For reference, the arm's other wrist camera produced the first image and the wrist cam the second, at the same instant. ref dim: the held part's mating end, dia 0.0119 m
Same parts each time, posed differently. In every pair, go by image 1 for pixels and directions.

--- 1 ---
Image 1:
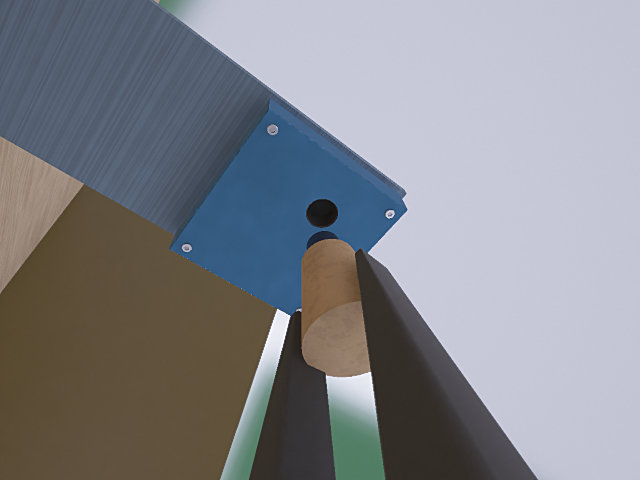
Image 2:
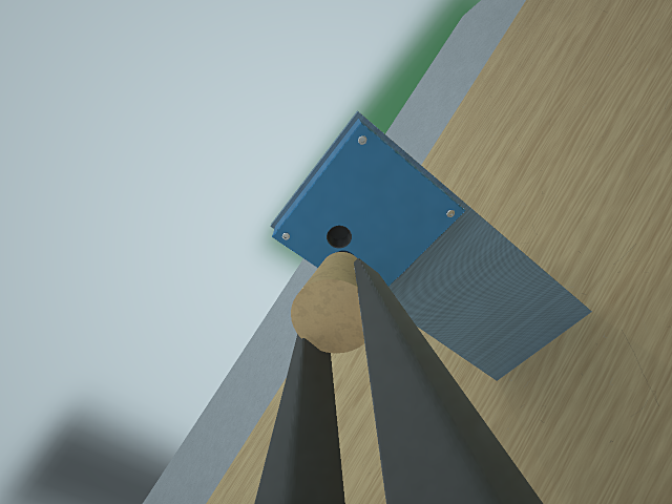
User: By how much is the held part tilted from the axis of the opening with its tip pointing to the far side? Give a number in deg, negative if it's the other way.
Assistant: -5
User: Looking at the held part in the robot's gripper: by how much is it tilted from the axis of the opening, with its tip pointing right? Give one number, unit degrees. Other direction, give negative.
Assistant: -6
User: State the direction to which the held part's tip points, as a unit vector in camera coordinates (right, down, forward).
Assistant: [-0.18, -0.56, 0.81]

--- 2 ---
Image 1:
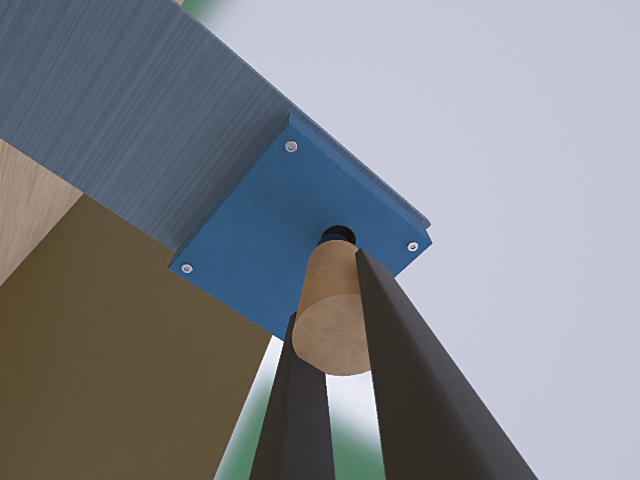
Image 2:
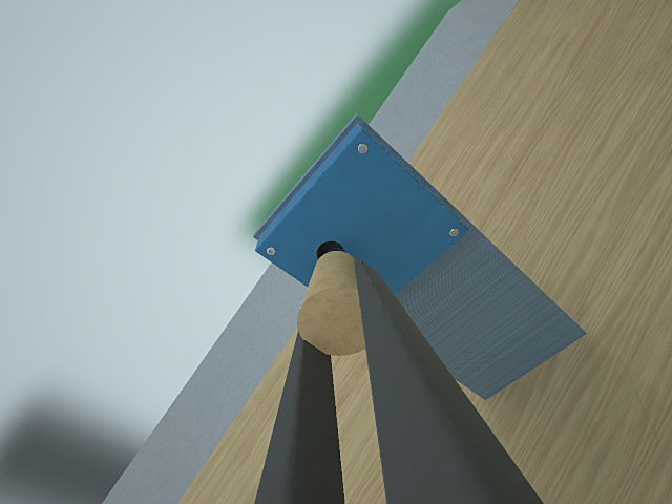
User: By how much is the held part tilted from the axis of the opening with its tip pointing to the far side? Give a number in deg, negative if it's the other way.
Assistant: -2
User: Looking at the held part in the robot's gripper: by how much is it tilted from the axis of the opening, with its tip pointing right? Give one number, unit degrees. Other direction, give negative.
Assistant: -1
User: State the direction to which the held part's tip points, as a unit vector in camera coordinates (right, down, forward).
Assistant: [-0.05, -0.50, 0.86]

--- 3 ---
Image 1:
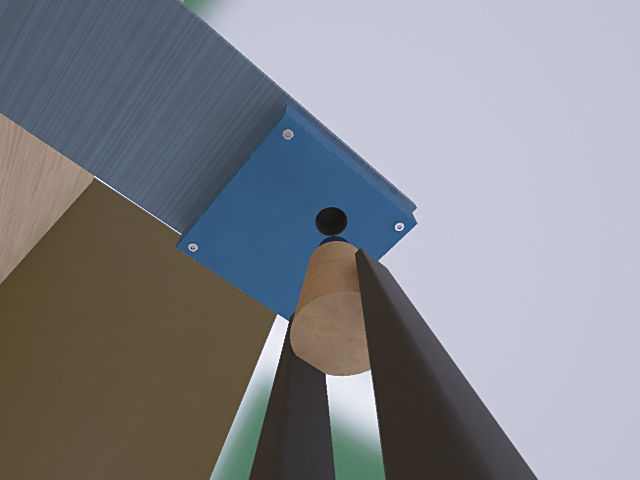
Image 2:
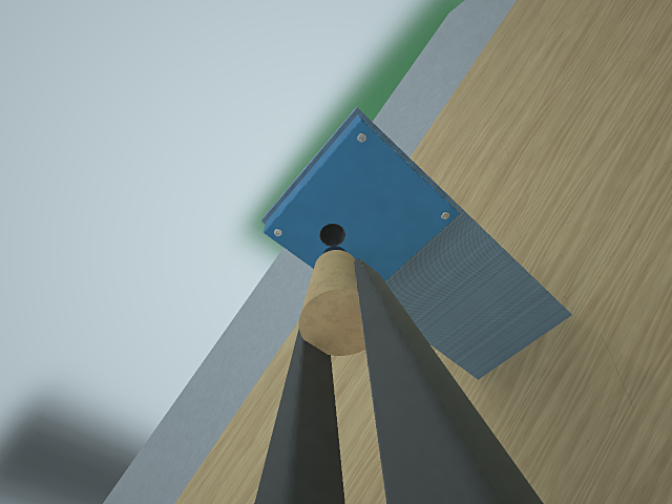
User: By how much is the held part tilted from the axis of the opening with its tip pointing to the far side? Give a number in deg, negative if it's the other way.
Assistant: 0
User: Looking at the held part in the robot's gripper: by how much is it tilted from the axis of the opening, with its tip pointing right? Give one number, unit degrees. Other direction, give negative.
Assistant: 0
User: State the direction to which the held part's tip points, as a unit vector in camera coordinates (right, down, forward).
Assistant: [-0.03, -0.48, 0.88]

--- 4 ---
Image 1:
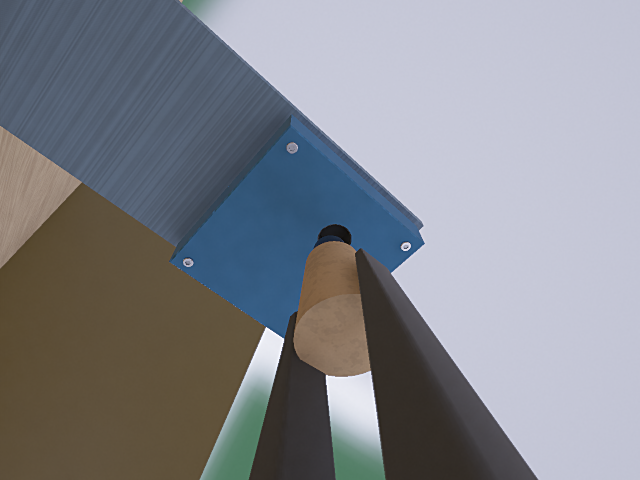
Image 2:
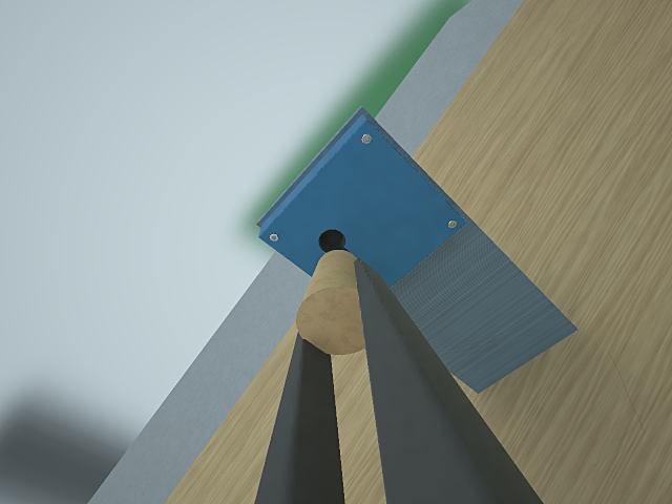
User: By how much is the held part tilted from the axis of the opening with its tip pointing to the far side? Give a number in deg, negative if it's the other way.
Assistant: -1
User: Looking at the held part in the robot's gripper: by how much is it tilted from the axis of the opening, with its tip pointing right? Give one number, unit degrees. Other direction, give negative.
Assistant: -3
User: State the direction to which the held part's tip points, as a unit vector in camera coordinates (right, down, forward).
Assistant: [-0.09, -0.49, 0.87]

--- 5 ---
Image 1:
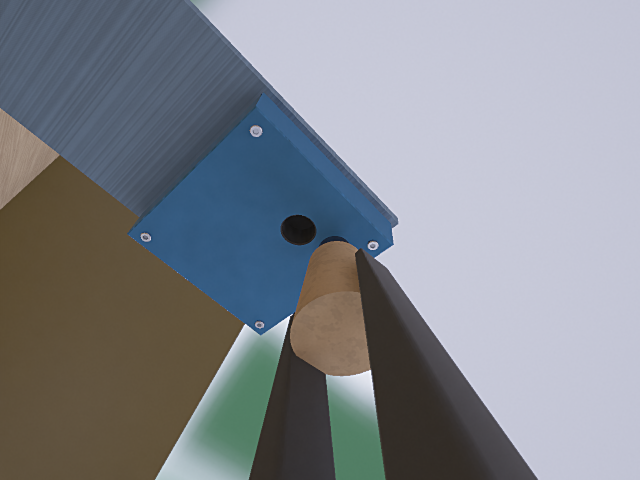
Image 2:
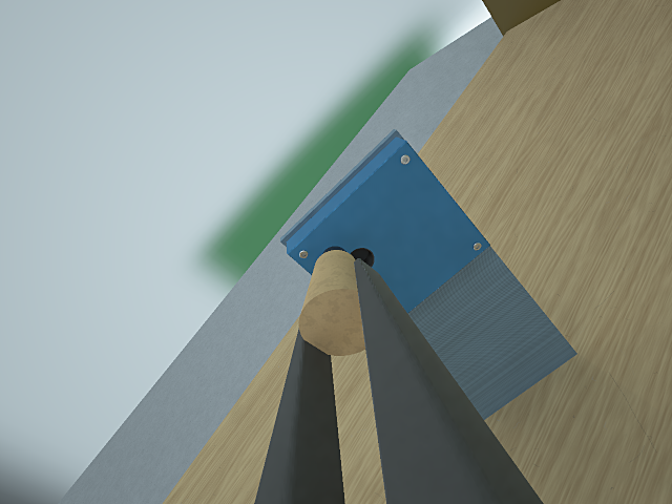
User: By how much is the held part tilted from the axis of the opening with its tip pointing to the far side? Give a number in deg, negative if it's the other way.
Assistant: 6
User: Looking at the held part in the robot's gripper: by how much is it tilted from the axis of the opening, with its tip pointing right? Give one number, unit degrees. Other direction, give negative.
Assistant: -4
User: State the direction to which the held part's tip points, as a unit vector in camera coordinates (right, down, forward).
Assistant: [-0.03, -0.48, 0.88]

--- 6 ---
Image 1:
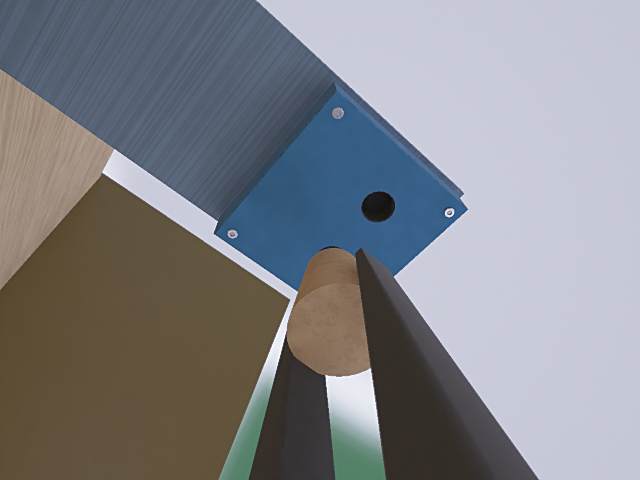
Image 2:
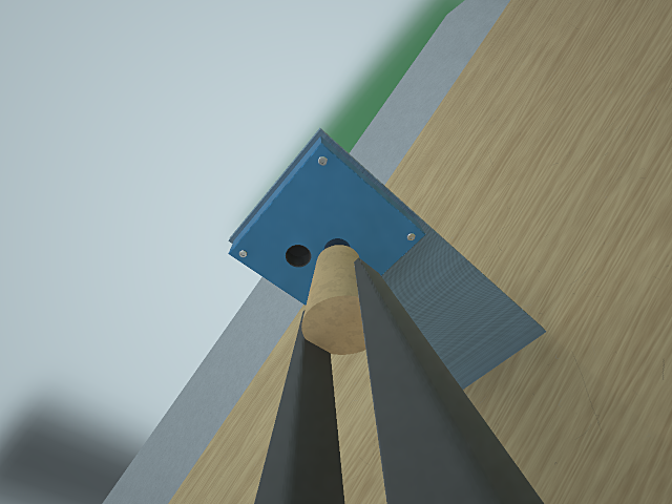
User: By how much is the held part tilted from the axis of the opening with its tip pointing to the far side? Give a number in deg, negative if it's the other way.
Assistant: 7
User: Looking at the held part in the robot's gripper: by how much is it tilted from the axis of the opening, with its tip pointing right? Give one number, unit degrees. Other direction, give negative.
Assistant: -2
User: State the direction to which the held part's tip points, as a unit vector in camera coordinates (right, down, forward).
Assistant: [-0.03, -0.36, 0.93]
